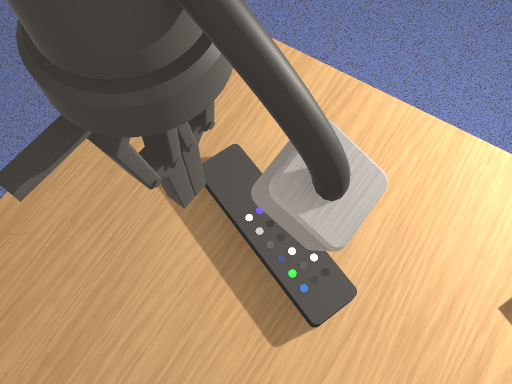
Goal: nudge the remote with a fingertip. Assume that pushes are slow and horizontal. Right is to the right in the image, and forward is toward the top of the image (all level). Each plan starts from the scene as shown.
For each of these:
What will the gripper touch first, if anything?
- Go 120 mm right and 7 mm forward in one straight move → Nothing
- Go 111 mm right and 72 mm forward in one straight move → Nothing
